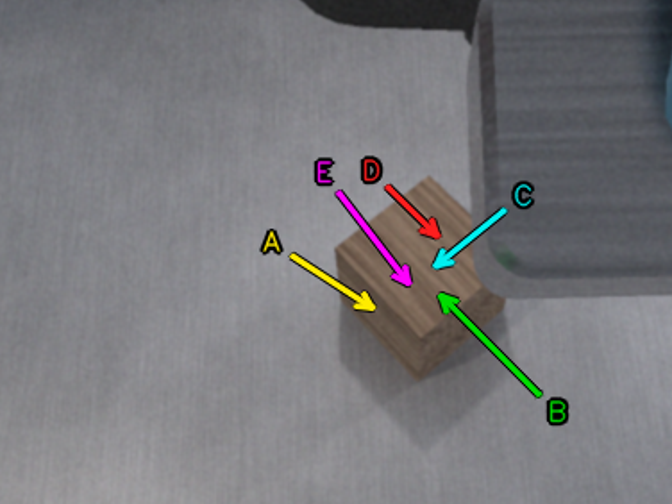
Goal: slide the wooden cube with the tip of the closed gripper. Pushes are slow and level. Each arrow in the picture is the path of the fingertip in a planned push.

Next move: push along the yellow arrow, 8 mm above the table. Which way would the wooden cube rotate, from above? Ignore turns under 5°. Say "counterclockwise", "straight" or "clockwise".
counterclockwise
